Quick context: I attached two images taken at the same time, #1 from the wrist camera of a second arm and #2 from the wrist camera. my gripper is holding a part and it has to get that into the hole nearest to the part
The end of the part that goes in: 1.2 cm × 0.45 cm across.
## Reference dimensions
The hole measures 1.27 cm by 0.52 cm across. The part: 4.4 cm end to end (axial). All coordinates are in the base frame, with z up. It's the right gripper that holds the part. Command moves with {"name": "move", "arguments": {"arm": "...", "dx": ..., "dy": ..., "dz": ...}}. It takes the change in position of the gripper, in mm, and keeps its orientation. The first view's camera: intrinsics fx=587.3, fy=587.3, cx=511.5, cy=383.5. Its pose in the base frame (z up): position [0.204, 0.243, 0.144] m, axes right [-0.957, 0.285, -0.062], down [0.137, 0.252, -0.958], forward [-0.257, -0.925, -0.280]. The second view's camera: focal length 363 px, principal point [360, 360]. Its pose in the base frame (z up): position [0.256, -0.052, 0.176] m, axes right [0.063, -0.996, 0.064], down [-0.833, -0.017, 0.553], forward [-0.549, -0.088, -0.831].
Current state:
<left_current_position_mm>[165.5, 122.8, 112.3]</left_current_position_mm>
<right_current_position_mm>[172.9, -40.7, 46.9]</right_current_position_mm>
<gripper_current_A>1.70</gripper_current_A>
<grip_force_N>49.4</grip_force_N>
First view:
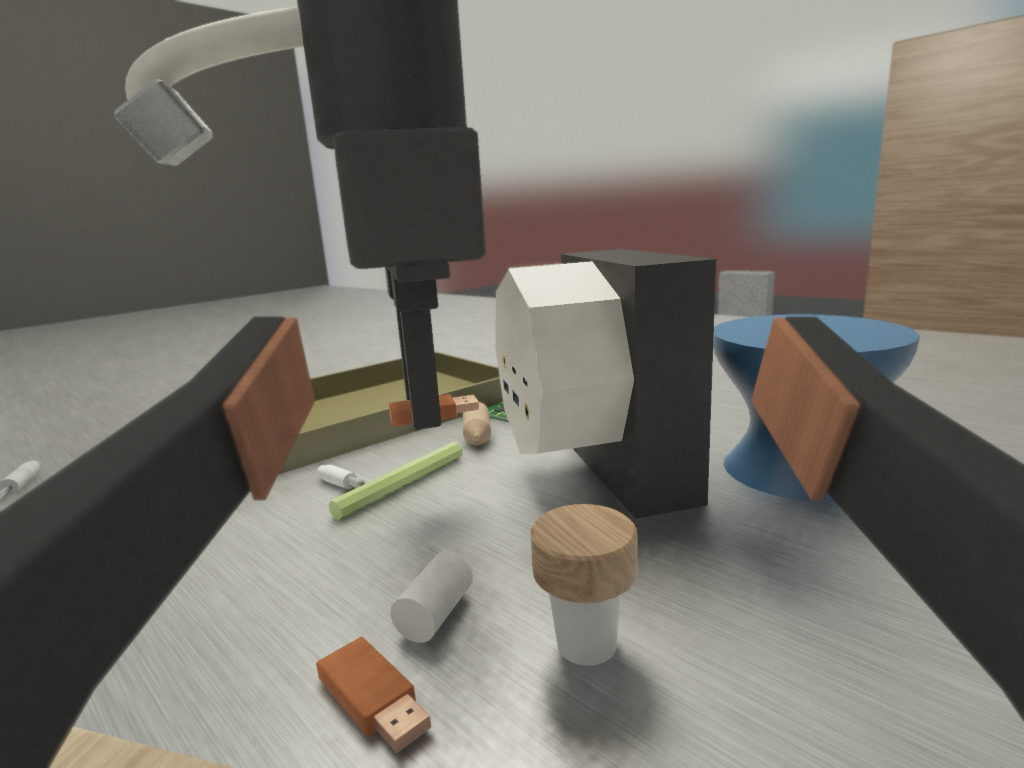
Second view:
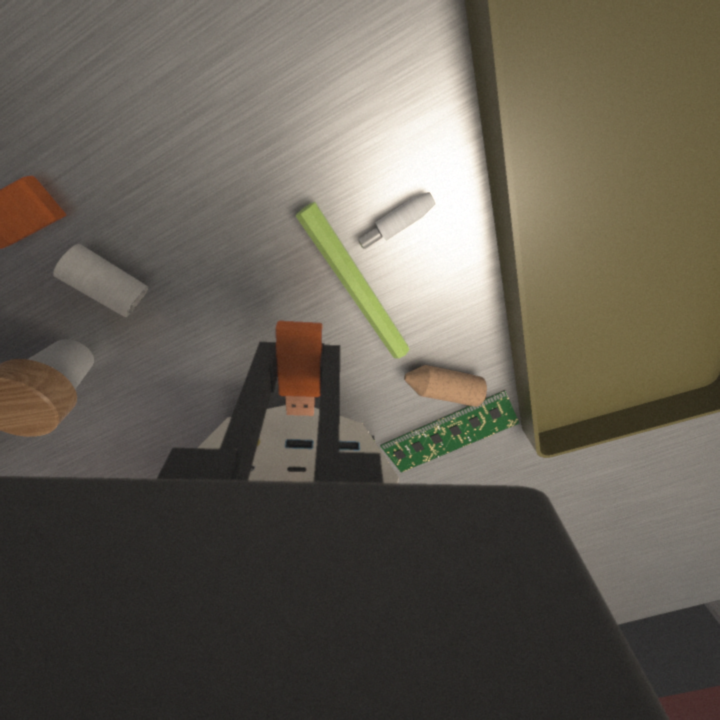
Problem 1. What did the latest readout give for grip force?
49.4 N
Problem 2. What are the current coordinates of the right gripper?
[172.9, -40.7, 46.9]
